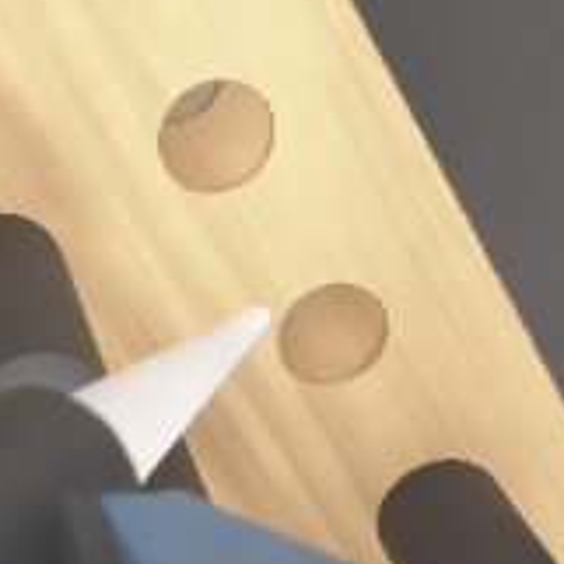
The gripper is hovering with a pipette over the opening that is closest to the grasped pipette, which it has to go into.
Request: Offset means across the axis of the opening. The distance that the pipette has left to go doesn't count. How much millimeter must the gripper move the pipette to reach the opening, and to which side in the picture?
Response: 3.3 mm to the right
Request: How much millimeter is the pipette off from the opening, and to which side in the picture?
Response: 3.3 mm to the left
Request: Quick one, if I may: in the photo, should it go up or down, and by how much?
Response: Up, 4.9 mm
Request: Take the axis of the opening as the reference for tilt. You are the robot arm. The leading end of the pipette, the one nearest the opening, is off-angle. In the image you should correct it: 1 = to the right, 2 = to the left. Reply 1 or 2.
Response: 2
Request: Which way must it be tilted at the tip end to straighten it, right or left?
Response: left
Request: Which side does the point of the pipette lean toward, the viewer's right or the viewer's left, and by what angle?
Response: The viewer's right, 32°
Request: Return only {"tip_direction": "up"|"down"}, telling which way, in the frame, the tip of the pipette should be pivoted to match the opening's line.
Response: {"tip_direction": "up"}
